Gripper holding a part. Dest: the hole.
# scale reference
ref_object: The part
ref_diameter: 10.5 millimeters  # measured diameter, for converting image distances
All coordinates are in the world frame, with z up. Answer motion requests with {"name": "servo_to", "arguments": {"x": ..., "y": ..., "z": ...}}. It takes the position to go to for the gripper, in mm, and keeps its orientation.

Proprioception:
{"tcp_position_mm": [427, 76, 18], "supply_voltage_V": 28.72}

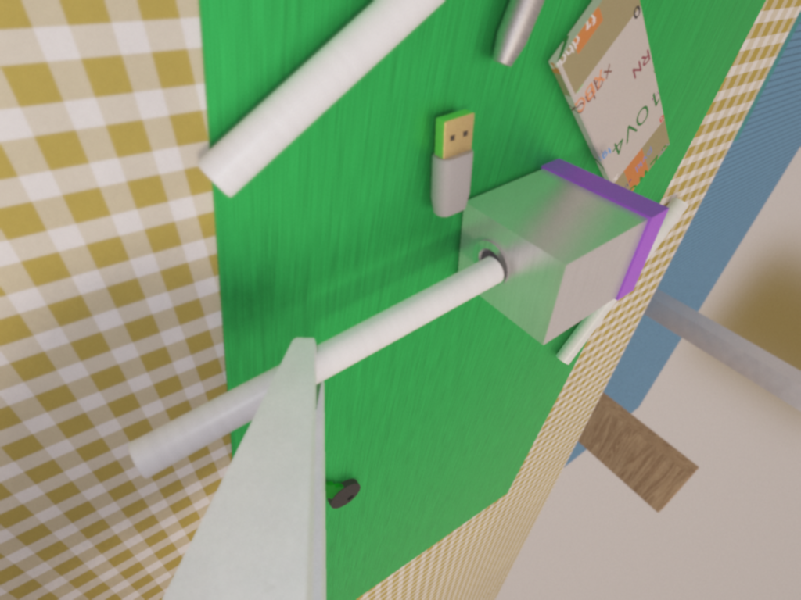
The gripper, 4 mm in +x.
{"name": "servo_to", "arguments": {"x": 431, "y": 76, "z": 18}}

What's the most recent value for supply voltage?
28.72 V
